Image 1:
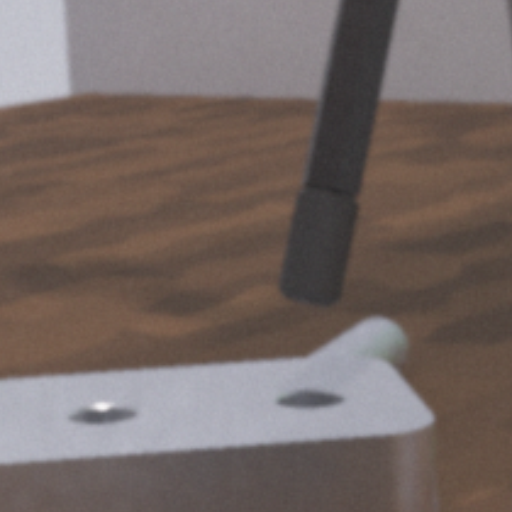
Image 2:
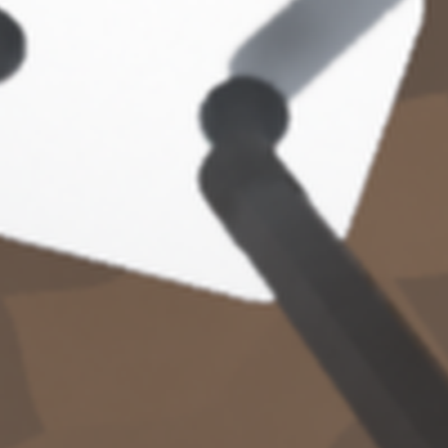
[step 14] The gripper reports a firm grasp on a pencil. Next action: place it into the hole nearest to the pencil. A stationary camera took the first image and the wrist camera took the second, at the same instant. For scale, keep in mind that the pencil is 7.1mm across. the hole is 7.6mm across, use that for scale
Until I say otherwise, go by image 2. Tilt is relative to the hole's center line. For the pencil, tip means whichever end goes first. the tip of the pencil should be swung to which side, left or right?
right

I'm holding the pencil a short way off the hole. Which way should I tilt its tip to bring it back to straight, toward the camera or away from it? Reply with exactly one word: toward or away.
toward

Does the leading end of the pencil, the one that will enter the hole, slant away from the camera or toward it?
away

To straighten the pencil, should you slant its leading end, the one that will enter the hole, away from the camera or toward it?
toward
